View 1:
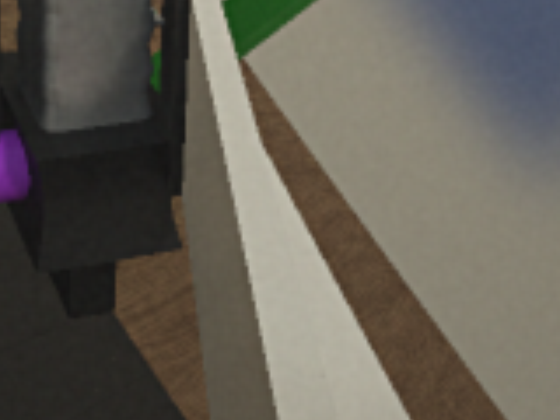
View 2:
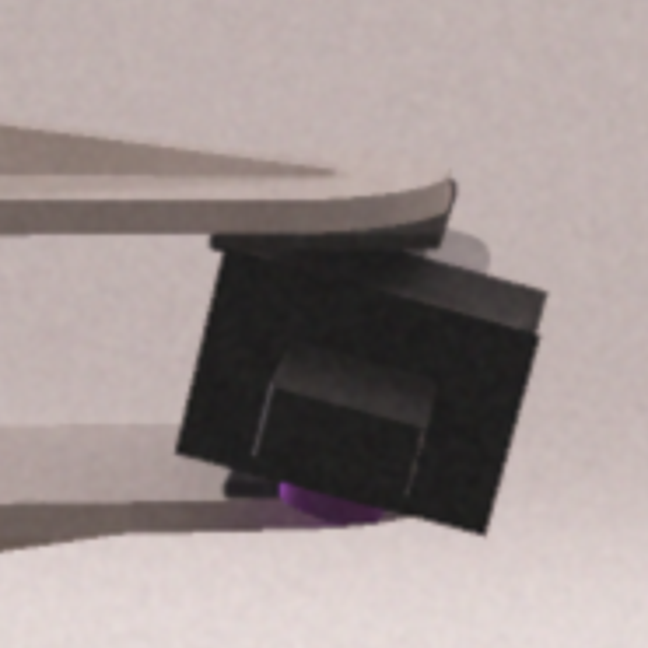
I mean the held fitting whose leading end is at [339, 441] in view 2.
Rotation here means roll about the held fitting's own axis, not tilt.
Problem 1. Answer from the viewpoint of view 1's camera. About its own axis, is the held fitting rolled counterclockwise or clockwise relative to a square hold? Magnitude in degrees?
Counterclockwise, 16°
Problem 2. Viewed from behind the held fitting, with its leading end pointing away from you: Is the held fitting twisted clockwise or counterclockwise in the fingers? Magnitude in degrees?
Counterclockwise, 16°
